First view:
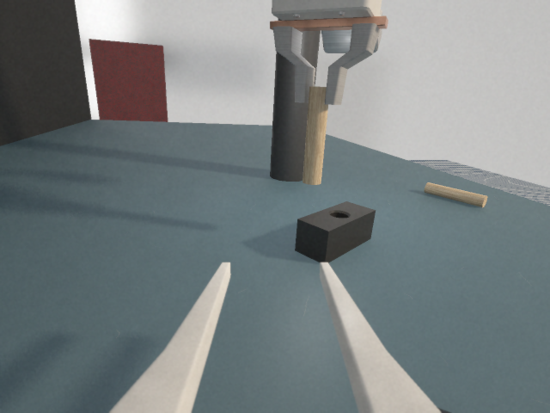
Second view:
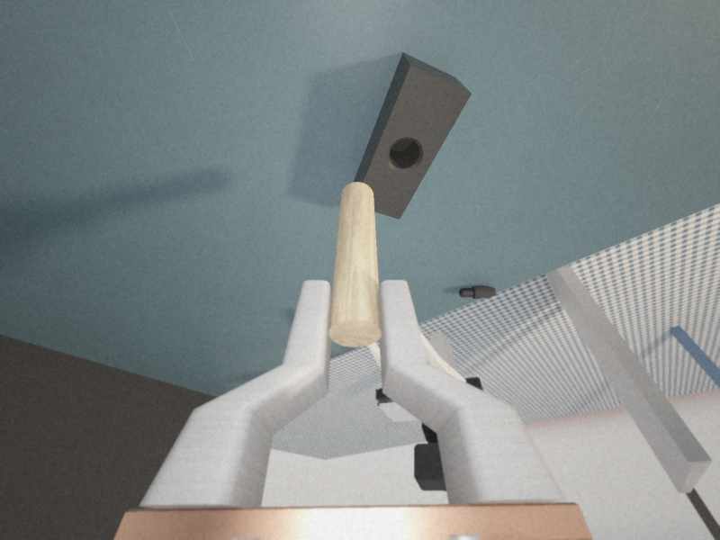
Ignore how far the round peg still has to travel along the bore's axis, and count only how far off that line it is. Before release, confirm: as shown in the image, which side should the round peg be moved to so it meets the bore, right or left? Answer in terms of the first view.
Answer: Right

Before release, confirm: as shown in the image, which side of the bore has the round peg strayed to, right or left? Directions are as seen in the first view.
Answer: Left

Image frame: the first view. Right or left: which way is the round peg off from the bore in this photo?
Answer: It's off to the left.
